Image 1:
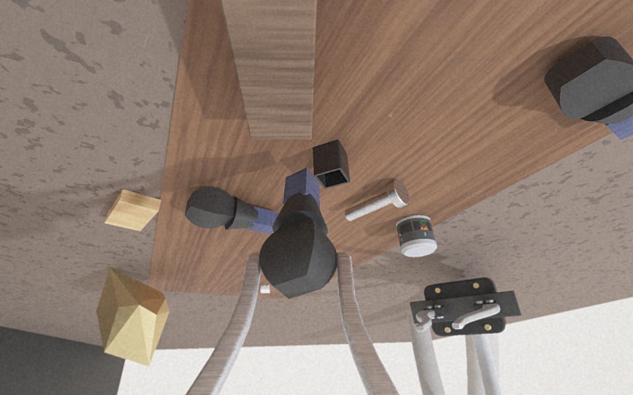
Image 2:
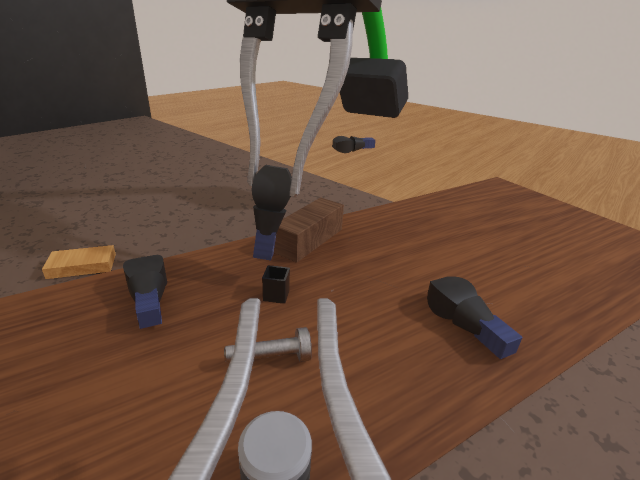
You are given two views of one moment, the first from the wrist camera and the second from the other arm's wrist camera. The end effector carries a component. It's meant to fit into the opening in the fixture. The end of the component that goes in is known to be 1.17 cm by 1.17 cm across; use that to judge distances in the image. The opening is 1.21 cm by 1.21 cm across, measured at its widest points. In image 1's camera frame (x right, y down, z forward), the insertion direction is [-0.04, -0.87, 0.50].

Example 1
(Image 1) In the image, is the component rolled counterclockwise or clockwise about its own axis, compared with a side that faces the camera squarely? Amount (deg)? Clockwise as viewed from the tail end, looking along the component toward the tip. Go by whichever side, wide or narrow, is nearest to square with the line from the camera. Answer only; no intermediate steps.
34 degrees counterclockwise

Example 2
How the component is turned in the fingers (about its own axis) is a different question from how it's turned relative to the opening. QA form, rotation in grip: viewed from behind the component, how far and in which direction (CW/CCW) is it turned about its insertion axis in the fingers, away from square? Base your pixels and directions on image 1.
30° CCW

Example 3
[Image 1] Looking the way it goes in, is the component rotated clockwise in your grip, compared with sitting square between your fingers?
No

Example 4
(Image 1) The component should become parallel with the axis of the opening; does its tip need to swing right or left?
left

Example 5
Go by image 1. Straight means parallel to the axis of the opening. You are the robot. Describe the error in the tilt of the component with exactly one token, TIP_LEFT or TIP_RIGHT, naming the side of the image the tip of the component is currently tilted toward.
TIP_RIGHT

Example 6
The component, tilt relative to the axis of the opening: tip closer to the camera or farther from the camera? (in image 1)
farther

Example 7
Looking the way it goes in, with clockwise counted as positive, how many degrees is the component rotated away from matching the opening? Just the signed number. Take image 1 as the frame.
-6

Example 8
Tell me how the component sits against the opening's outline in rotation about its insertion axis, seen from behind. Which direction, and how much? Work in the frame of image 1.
Counterclockwise, 6 degrees

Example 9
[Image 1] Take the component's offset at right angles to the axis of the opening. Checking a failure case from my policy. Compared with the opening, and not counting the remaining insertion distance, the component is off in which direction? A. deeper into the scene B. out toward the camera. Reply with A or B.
B

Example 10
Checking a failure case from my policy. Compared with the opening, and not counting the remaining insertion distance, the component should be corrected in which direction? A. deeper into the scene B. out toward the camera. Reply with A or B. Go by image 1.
A
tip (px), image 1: [302, 180]
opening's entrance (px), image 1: [332, 178]
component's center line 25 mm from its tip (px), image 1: [300, 217]
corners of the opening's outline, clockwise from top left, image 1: [316, 176], [339, 169], [347, 181], [325, 187]
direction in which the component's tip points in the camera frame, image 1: [0.00, -0.68, 0.74]
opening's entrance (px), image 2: [276, 272]
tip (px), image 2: [263, 256]
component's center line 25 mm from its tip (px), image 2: [268, 219]
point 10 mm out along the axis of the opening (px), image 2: [276, 259]
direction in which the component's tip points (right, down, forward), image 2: [-0.16, 0.96, 0.22]
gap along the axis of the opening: 3.7 mm
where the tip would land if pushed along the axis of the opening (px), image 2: [263, 261]
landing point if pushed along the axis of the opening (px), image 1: [302, 173]

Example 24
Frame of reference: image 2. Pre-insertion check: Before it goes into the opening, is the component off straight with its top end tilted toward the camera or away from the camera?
Its top end is tilted 15° away from the camera.

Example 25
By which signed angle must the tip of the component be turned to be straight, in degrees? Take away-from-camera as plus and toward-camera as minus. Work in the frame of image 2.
+15°

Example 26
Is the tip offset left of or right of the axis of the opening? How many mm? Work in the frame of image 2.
8.0 mm left

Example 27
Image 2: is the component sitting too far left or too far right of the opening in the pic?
too far left
